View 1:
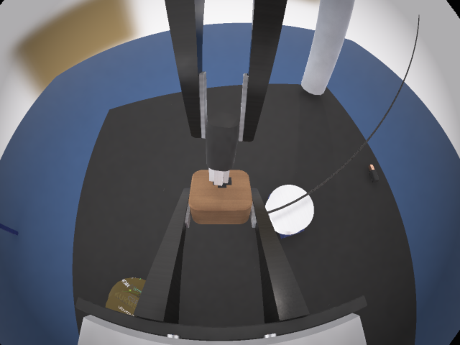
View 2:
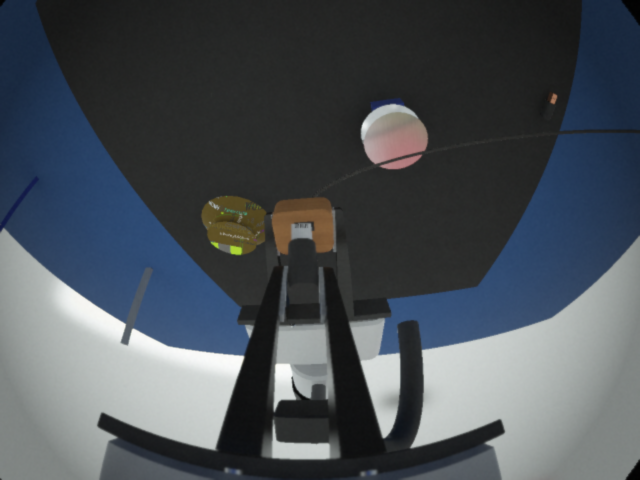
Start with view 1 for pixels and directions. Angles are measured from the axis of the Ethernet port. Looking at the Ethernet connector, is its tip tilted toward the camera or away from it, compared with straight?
away
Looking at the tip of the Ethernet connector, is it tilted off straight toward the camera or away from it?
Away
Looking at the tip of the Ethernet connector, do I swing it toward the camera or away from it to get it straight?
Toward
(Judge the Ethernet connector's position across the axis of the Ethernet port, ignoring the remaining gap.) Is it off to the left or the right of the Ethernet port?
left
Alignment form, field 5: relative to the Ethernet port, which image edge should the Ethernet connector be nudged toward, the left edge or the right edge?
Right edge
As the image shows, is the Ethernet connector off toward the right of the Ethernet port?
No
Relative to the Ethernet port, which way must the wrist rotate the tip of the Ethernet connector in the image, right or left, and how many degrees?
Right, 3 degrees
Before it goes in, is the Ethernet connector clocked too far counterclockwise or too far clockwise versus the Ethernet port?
clockwise
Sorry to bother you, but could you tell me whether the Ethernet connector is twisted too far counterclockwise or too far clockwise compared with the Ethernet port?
Clockwise
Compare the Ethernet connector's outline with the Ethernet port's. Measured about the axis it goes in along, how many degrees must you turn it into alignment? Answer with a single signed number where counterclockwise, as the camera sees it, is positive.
+7 degrees
